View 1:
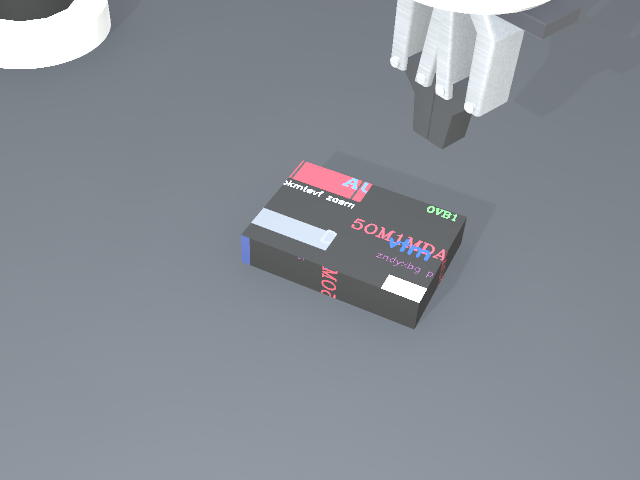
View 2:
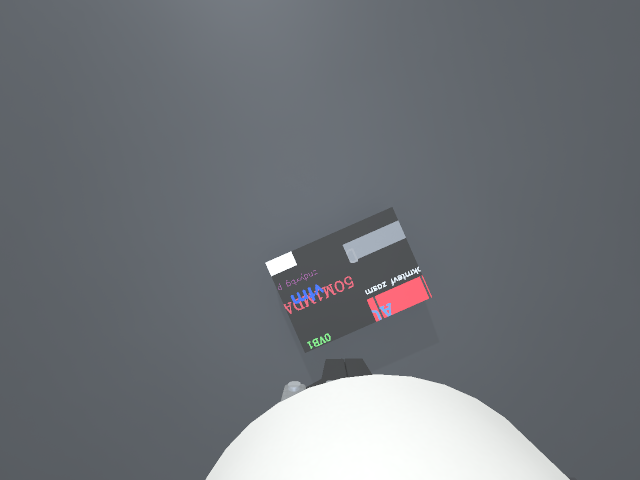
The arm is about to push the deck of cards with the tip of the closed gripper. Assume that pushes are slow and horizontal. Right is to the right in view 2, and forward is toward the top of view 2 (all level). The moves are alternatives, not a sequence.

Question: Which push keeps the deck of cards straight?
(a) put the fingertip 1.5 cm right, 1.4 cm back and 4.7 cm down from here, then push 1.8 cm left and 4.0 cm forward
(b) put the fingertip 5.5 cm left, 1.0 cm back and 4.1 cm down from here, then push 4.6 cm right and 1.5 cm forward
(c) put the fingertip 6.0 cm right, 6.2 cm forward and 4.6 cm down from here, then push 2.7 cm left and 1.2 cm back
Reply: (c)

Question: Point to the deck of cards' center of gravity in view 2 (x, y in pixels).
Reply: (347, 278)
